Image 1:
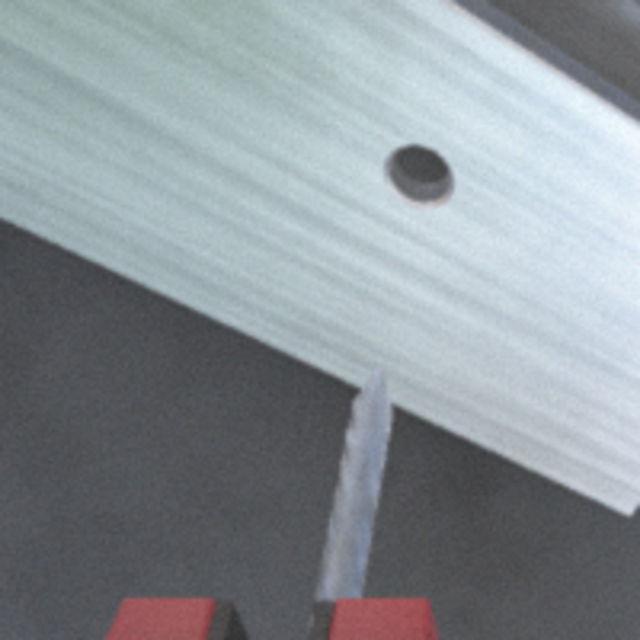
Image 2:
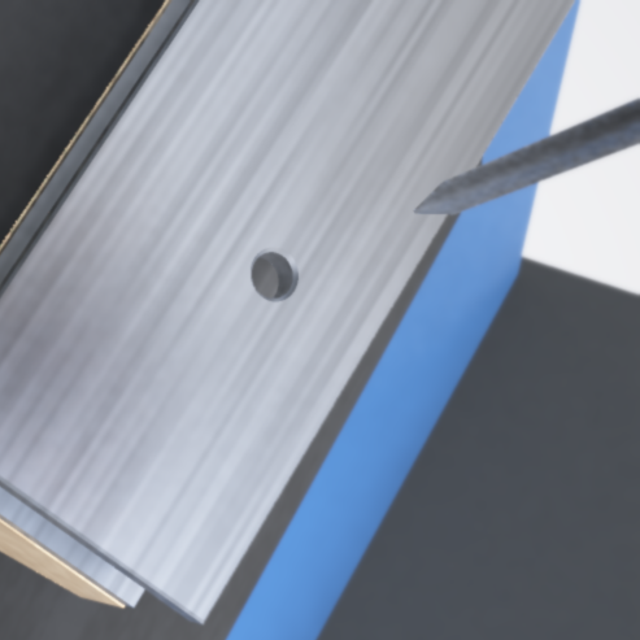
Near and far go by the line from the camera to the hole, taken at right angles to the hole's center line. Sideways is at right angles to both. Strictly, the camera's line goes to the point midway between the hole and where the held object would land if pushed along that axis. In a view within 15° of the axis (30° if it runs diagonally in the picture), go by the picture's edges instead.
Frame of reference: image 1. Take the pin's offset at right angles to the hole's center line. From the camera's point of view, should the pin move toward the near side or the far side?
Toward the near side.
